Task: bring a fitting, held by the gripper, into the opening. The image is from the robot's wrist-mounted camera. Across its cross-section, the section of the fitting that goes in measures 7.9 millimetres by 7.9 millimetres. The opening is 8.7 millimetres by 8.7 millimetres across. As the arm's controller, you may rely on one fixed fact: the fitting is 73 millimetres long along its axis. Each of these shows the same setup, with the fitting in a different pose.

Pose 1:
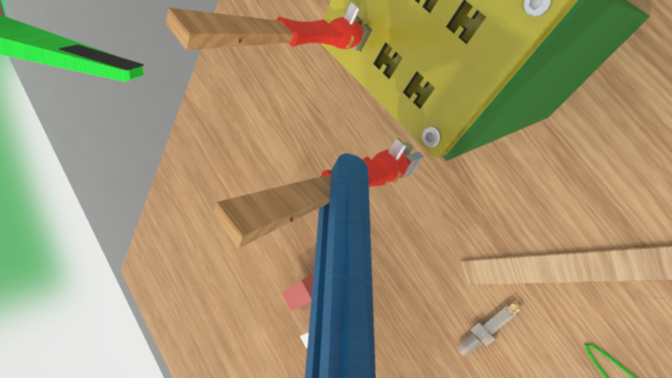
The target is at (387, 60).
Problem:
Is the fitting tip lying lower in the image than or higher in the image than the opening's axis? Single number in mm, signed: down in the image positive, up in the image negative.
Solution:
33
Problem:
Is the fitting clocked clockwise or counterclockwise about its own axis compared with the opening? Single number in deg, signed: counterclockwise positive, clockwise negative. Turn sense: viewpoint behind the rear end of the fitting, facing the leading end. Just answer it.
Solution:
5
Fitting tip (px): (411, 157)
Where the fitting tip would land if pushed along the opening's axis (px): (415, 156)
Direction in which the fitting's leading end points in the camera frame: [0.67, -0.26, 0.69]

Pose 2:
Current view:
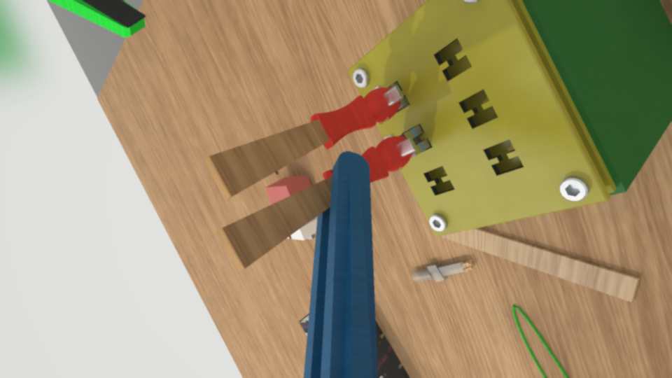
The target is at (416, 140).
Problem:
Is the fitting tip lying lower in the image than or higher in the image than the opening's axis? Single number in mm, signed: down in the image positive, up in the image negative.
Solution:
0
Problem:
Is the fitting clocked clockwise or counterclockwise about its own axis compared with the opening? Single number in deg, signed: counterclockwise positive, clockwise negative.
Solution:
0
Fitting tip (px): (416, 139)
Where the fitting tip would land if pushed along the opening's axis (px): (416, 139)
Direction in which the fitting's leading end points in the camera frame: [0.69, -0.41, 0.59]

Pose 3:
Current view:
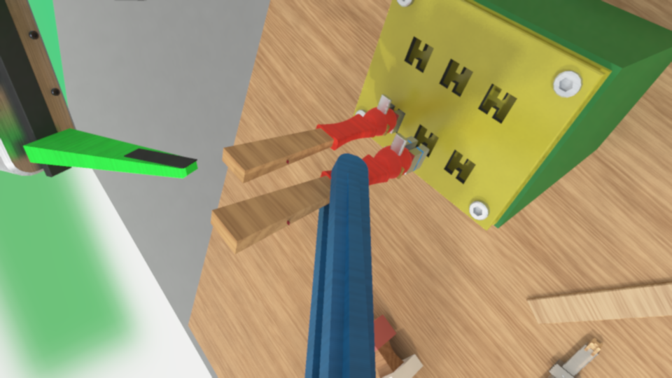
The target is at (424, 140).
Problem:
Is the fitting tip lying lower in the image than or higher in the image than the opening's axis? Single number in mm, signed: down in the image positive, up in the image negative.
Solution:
2
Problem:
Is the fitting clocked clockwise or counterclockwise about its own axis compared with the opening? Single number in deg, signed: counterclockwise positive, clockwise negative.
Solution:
-1
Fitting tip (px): (416, 151)
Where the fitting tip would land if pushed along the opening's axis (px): (430, 145)
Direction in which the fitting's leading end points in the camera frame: [0.71, -0.31, 0.63]

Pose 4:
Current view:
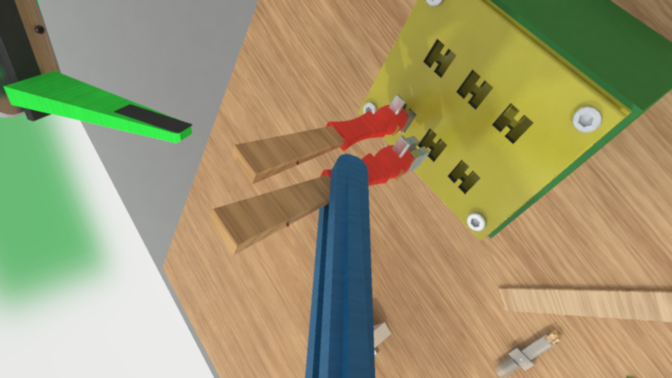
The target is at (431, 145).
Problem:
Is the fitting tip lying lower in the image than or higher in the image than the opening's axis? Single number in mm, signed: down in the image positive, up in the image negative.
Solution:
0
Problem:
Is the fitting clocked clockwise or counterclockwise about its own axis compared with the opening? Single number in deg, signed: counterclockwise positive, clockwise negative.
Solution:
0
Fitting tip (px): (416, 151)
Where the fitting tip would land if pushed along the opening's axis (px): (431, 145)
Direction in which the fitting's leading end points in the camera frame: [0.71, -0.31, 0.63]
